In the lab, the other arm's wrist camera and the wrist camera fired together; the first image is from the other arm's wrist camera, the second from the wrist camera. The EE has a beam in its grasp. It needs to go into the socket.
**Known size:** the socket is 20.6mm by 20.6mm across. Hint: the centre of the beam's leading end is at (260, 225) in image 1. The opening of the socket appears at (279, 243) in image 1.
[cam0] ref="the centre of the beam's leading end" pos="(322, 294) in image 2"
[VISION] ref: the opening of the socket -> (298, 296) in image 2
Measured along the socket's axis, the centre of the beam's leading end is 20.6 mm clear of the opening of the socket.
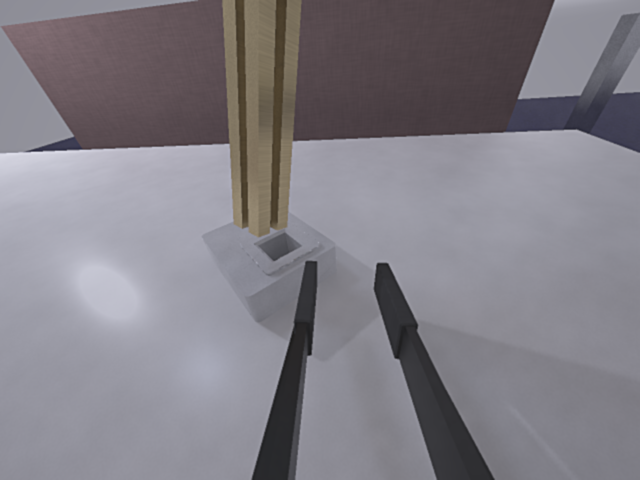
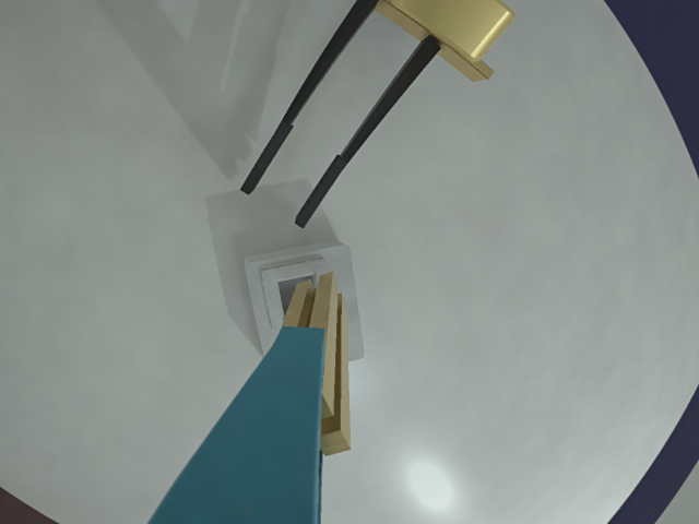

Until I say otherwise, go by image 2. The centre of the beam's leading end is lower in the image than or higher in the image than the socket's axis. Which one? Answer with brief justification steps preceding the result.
Tip at (322, 294), socket at (298, 296)
Gap along the axis ≈ 20.6 mm
Pushed straight in, it lands at (314, 285)
Its miss has a component of 9.8 px up in the image
Scale that way ≈ 1.69 px/mm
Offset = 9.8 / 1.69 = 5.8 mm
Final answer: higher
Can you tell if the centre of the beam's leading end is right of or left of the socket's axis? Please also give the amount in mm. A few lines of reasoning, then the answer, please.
Tip at (322, 294), socket at (298, 296)
Gap along the axis ≈ 20.6 mm
Pushed straight in, it lands at (314, 285)
Its miss has a component of 16.1 px right
Scale that way ≈ 1.72 px/mm
Offset = 16.1 / 1.72 = 9.4 mm
Final answer: 9.4 mm right
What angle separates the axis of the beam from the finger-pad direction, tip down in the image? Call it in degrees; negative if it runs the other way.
0
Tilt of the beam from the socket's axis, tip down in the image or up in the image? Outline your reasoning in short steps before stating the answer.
Tip at (322, 294)
30 mm back along its center line: (318, 316)
If it were straight, that would be at (336, 311)
The difference has a component of 4.1 px down in the image
At about 2.11 px/mm, that's 4.1 / 2.11 = 1.9 mm
Its rear end leans asin(1.9 / 30) = 4° that way, so its tip points up in the image
Final answer: up
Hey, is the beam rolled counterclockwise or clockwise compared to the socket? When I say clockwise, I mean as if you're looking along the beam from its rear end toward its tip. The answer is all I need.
counterclockwise
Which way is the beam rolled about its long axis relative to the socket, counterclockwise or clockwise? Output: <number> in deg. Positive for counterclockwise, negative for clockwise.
13
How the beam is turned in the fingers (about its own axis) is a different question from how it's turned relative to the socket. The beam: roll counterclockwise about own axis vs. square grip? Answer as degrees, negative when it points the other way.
23
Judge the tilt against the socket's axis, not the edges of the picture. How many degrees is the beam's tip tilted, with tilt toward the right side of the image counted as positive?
15°
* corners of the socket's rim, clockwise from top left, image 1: (257, 243), (284, 230), (302, 243), (273, 259)
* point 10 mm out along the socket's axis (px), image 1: (276, 230)
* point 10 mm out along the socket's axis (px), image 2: (301, 301)
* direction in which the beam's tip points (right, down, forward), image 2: [-0.02, -0.24, 0.97]
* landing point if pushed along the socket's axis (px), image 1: (268, 254)
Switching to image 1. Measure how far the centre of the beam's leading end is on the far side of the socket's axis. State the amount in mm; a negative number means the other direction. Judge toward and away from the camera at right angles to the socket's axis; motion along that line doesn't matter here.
-7.9
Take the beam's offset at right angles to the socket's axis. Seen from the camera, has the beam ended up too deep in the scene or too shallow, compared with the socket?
Too shallow
